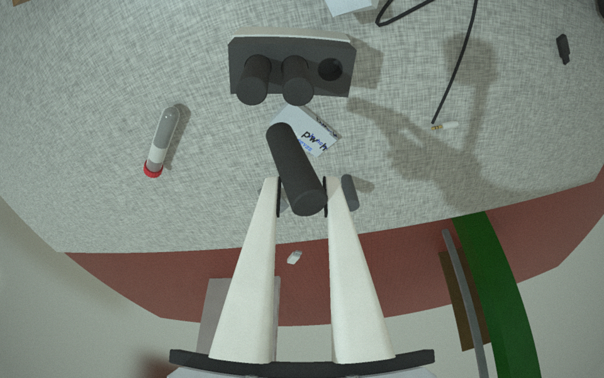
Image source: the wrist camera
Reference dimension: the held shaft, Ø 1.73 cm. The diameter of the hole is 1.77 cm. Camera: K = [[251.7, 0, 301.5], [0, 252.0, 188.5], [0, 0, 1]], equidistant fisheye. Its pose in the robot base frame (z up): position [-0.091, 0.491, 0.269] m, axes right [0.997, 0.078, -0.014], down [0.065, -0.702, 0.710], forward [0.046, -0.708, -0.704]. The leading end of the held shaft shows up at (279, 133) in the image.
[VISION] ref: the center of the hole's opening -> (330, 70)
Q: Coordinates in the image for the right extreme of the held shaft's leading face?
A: (290, 129)
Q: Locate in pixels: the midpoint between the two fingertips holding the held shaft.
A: (302, 178)
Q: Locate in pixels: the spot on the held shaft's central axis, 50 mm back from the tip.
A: (303, 188)
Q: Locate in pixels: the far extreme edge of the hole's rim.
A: (332, 81)
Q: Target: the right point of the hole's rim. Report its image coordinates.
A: (342, 68)
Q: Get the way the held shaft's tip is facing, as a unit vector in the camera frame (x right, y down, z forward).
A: [-0.30, -0.68, 0.67]
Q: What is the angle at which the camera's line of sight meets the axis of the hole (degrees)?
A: 21.2°
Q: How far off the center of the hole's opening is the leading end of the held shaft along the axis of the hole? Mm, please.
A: 38 mm
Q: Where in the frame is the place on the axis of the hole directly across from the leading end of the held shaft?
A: (341, 91)
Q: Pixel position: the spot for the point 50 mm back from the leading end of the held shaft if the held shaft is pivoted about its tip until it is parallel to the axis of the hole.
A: (279, 192)
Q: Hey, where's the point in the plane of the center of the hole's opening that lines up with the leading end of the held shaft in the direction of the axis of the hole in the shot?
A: (279, 106)
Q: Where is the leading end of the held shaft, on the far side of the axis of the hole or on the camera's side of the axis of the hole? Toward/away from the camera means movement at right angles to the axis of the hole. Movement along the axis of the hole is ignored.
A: far side
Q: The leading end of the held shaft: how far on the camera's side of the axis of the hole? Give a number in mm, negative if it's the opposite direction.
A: -20
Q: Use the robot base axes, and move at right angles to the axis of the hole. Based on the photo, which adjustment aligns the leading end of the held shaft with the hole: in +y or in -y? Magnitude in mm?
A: +y, 31 mm
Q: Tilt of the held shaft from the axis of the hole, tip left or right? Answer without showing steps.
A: left
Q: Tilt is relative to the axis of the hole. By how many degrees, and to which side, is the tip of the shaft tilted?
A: 13.0° to the left
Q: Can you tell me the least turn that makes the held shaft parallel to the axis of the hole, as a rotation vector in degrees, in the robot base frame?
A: [1, -13, 0]
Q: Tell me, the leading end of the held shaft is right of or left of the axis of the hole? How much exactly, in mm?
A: left, 41 mm
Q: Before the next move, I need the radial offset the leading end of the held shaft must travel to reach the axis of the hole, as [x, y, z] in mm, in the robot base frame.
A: [34.5, 30.5, -2.9]
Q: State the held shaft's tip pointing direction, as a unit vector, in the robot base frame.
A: [-0.31, -0.02, -0.95]
